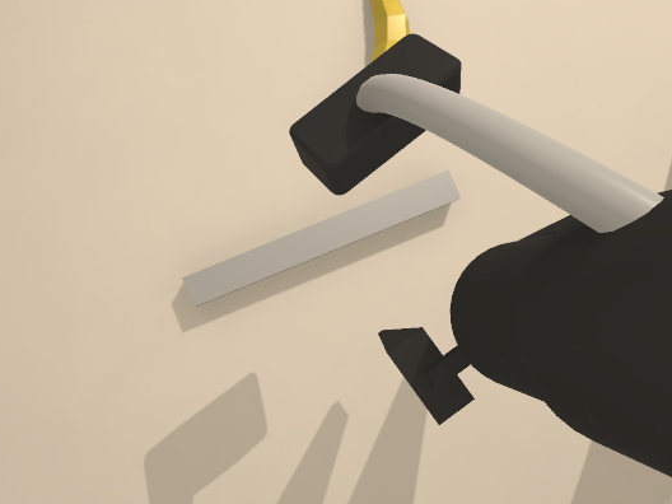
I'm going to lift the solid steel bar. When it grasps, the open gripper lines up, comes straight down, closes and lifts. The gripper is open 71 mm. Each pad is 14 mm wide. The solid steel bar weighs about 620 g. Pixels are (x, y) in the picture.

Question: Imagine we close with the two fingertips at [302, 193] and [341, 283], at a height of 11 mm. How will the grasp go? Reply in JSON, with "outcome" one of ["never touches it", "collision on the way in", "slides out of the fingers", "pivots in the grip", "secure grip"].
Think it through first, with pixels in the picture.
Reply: Way in: clear.
The fingers overlap it by 6 mm from their tips.
Width at the pads: 22 mm
Once gripped, the pads press on it head-on.
Weight: about 620 g
Center of mass: [320, 239], 1 mm horizontally from the middle of where it's gripped
The pads can hold that.
Answer: {"outcome": "secure grip"}
